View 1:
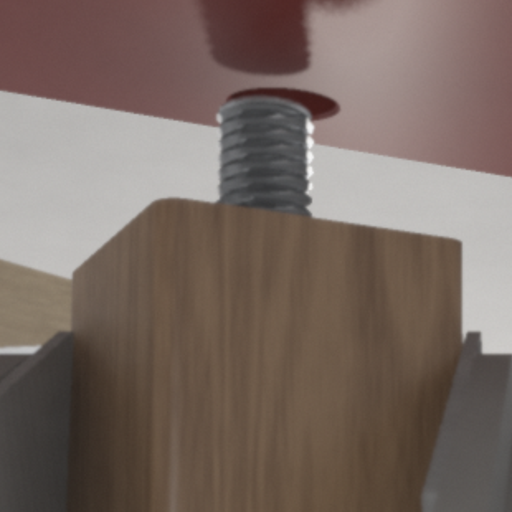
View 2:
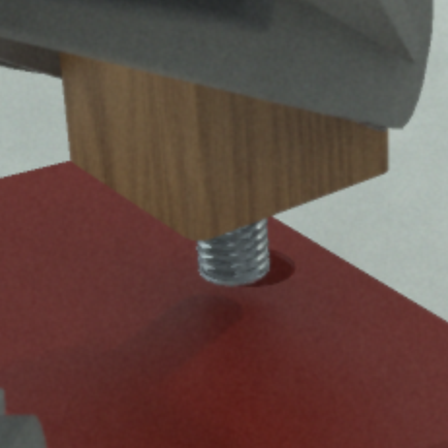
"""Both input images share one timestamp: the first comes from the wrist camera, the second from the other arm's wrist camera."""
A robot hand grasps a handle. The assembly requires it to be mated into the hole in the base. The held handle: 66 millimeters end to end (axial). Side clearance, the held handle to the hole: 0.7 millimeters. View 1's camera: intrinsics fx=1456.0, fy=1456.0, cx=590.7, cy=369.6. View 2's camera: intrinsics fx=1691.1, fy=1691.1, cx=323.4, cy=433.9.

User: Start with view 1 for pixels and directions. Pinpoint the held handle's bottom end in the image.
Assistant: [265, 111]
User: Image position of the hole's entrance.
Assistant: [283, 105]
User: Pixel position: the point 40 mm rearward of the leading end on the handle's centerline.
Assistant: [260, 489]
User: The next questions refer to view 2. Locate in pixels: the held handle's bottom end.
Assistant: [234, 269]
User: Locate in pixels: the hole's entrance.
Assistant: [252, 266]
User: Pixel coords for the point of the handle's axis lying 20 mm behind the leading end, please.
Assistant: [226, 135]
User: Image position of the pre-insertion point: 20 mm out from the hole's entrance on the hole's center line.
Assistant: [253, 133]
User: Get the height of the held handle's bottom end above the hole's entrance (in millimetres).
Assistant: 3.2 mm
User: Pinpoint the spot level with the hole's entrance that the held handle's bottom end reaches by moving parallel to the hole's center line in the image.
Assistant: [234, 290]
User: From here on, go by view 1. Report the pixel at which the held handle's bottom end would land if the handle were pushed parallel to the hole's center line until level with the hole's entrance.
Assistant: [266, 82]
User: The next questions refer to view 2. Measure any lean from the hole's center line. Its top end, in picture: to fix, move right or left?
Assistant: right
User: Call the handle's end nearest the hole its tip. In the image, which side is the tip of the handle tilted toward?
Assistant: Right
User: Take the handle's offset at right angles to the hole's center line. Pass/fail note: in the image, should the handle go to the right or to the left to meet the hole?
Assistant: To the right
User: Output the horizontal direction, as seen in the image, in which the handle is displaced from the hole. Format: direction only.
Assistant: left
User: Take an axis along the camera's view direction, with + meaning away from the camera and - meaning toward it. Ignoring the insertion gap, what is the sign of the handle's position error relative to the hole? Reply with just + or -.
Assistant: -
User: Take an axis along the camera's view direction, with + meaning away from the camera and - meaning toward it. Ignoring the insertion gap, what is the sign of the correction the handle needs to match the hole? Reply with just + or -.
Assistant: +
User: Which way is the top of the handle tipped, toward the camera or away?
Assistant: toward
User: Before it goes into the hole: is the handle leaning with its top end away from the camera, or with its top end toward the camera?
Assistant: toward
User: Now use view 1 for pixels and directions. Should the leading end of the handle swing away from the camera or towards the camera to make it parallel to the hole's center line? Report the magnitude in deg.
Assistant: towards, 4.0°
